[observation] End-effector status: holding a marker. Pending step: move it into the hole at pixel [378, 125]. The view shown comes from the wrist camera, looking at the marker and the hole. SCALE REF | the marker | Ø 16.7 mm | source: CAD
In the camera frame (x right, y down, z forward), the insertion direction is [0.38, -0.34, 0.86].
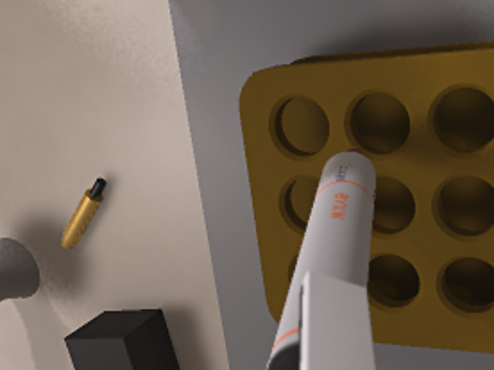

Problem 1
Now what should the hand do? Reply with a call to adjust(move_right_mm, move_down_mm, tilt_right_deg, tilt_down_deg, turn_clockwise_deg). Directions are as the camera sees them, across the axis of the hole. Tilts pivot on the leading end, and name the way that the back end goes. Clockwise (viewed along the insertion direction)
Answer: adjust(8.1, -8.6, -16, -5, 0)
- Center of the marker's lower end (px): x=354, y=148
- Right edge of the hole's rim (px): x=408, y=127
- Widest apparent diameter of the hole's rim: 63 px
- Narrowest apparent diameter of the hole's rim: 59 px
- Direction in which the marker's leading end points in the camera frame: [0.11, -0.45, 0.89]
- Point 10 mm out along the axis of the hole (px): x=369, y=130
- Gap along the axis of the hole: 0 mm
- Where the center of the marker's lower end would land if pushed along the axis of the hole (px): x=354, y=148
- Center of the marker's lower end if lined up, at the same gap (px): x=377, y=125
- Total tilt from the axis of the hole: 17 deg
